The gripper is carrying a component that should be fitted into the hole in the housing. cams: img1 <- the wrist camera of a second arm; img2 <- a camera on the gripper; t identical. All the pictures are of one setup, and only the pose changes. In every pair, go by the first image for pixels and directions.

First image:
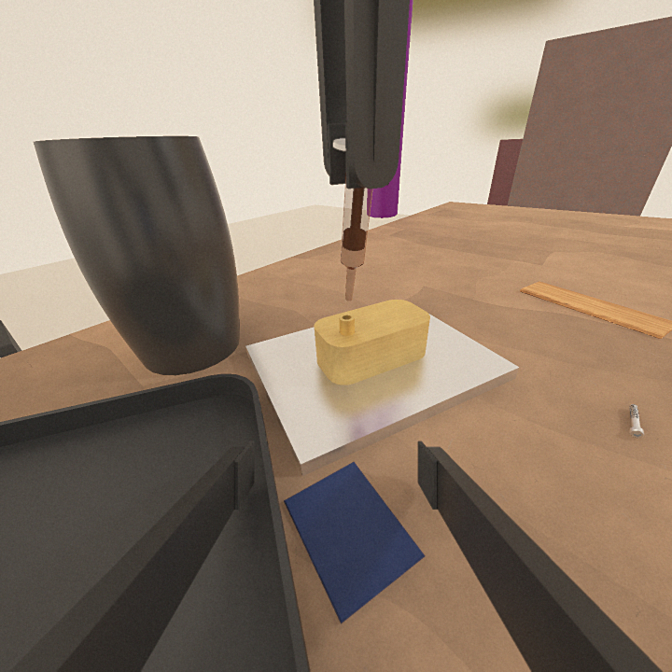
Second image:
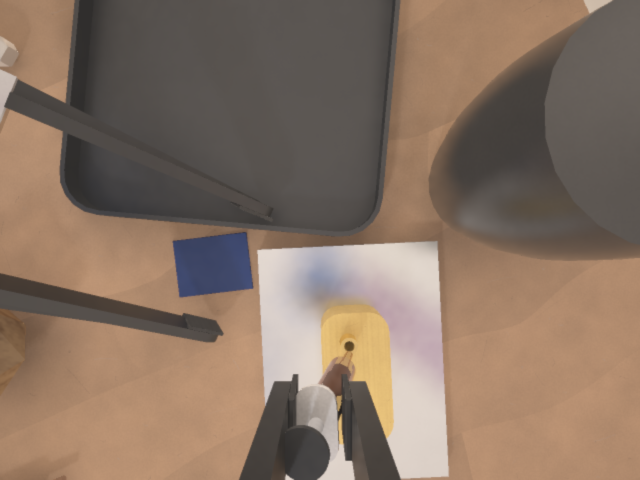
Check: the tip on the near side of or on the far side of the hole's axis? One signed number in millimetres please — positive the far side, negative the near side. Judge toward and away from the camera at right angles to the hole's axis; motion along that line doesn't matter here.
-1
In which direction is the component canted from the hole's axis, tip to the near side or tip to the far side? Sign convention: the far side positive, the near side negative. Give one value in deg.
11
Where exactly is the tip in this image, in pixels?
[348, 299]
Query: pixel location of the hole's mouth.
[346, 317]

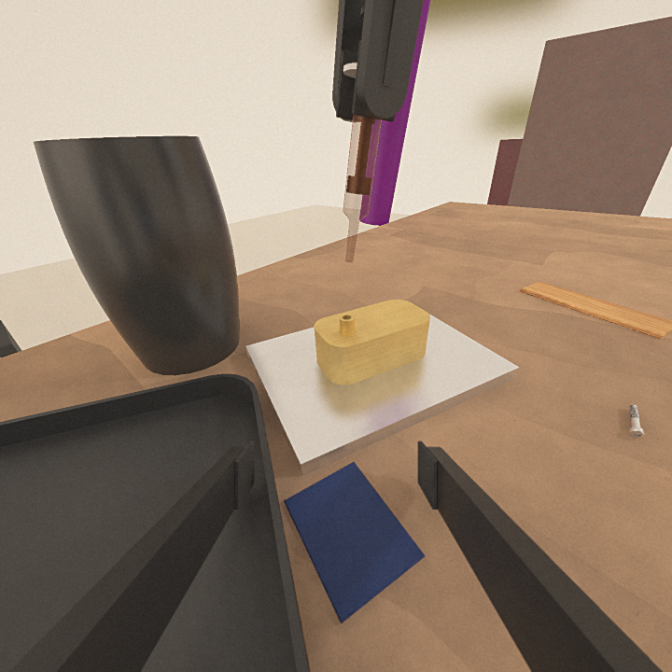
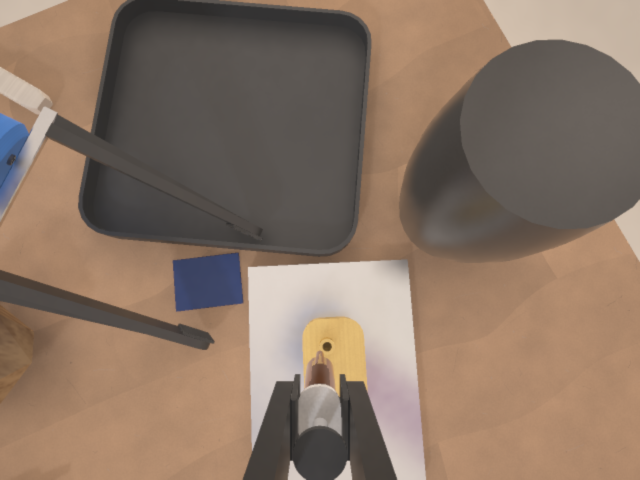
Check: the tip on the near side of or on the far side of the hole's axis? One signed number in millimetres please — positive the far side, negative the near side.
-3
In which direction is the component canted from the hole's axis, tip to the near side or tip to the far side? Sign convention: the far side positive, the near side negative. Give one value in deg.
-4
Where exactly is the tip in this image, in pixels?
[349, 261]
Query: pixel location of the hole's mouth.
[346, 317]

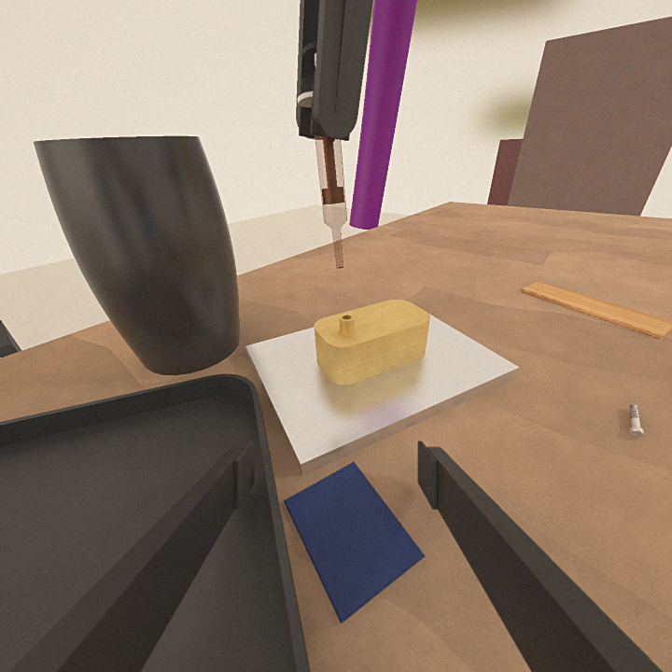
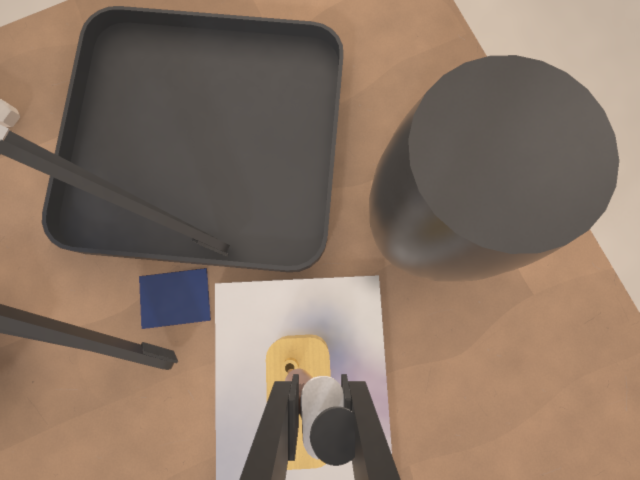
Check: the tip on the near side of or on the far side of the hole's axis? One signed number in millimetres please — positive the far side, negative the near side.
2
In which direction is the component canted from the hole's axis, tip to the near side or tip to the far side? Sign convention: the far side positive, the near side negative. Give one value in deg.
-11
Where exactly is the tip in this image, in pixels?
[340, 267]
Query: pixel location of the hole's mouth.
[346, 317]

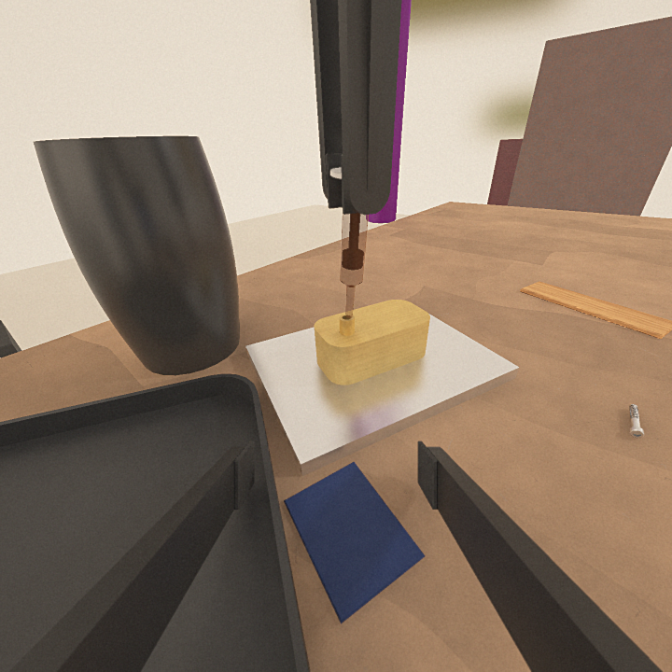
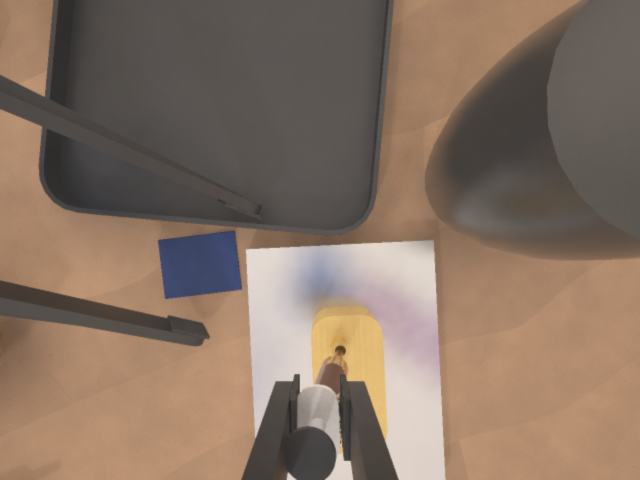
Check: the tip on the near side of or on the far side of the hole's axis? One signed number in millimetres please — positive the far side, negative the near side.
0
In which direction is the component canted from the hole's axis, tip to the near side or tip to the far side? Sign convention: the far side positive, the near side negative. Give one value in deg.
7
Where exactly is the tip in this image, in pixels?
[349, 316]
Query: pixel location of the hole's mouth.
[346, 317]

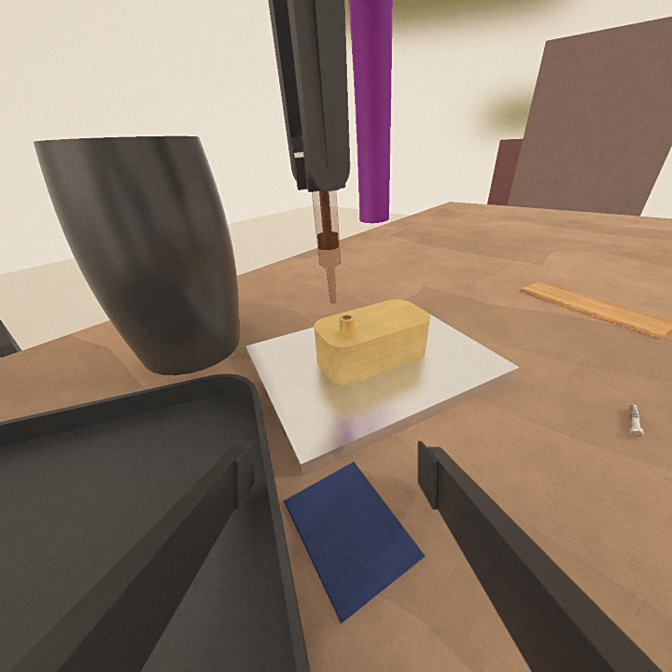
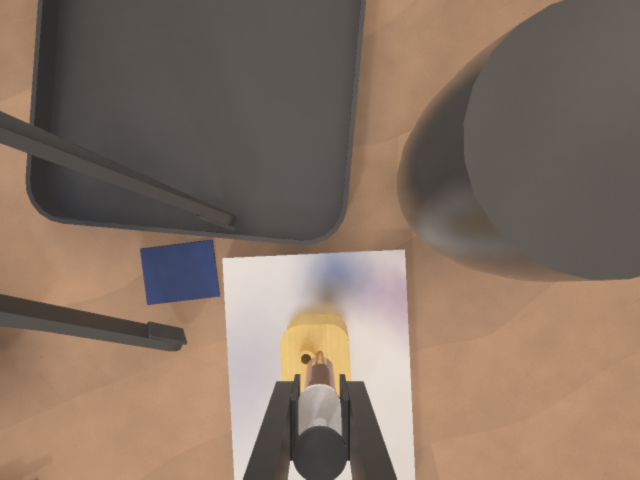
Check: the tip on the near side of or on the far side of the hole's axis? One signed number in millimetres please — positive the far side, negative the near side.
4
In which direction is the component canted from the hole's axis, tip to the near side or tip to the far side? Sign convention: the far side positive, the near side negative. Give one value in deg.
-1
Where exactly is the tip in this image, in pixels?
[333, 302]
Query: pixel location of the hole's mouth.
[346, 317]

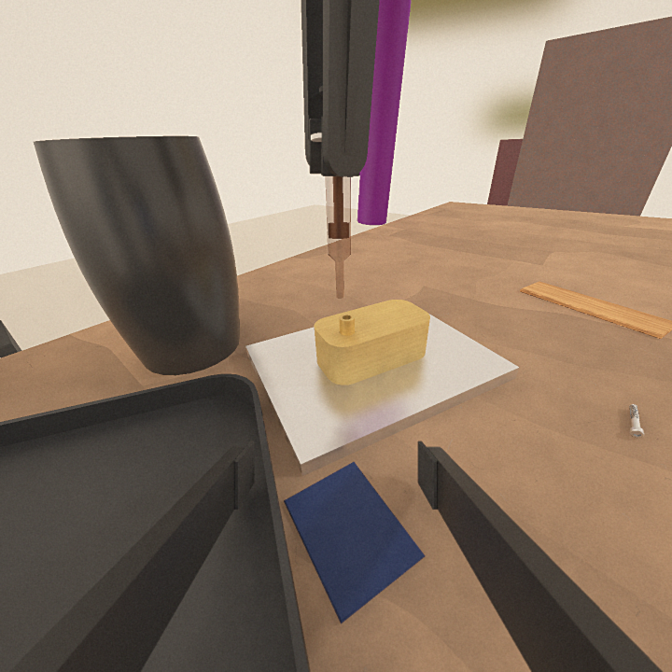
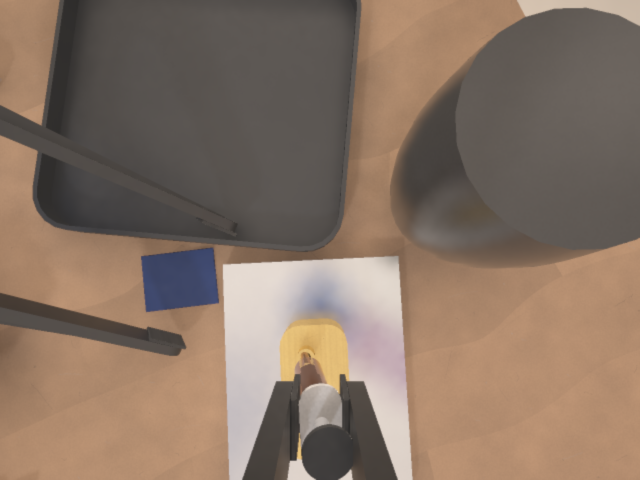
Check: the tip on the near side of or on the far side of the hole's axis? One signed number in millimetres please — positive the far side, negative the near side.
-2
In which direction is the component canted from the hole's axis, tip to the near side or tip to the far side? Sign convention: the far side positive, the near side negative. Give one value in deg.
-7
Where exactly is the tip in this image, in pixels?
[340, 297]
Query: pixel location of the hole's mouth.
[346, 317]
